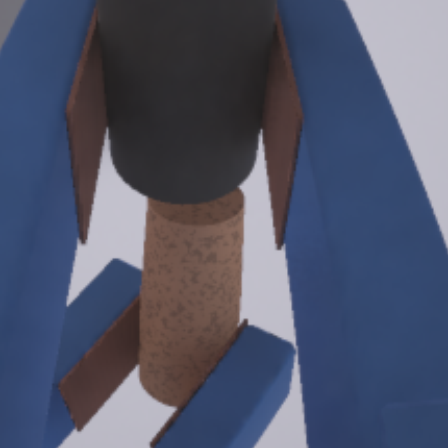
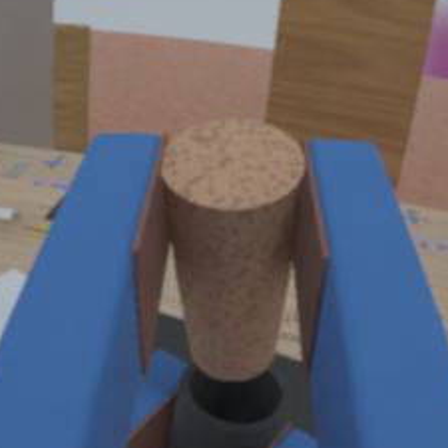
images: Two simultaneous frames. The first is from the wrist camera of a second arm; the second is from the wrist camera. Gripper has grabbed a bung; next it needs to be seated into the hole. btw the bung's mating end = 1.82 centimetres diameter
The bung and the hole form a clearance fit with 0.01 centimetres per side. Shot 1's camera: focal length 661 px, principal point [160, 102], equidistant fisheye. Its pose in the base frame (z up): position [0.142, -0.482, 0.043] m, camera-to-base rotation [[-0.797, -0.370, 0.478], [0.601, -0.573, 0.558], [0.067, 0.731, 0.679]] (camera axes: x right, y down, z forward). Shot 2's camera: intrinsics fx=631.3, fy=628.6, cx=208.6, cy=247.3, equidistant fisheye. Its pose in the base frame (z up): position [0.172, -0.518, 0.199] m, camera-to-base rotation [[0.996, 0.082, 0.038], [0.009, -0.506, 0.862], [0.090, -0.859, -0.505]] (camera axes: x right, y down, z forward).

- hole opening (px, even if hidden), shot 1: [183, 148]
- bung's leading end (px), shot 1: [196, 196]
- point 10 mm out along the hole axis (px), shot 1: [182, 190]
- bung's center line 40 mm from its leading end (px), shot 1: [187, 362]
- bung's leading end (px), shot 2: [233, 344]
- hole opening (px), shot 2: [235, 388]
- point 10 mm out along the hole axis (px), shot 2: [244, 350]
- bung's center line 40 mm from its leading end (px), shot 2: [232, 176]
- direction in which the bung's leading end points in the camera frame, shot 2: [0.03, 0.69, 0.73]
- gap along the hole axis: 0.0107 m
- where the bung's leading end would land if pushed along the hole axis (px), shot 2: [224, 385]
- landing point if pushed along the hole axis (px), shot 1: [198, 152]
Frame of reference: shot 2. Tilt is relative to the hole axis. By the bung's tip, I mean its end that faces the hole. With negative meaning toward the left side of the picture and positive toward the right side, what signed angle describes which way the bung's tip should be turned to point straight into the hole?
-7°
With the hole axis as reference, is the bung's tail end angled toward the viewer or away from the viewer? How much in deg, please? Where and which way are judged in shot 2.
toward, 16°
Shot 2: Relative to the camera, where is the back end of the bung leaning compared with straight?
Toward the camera
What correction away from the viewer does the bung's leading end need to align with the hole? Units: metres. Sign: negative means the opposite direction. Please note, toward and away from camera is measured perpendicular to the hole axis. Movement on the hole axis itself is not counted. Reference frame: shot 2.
-0.0003
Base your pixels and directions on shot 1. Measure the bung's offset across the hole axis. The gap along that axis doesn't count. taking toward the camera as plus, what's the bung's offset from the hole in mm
+0.7 mm
